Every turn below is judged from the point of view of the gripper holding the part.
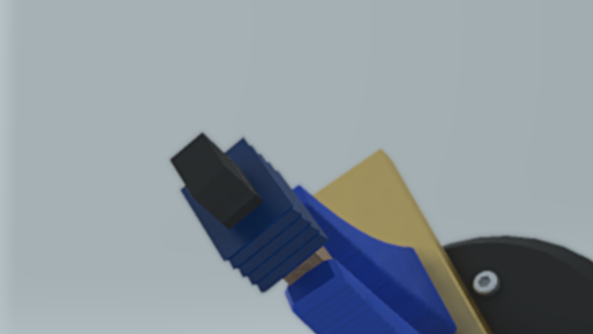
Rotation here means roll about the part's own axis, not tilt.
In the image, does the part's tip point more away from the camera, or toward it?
toward

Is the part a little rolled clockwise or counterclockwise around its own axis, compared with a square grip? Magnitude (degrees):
clockwise, 8 degrees
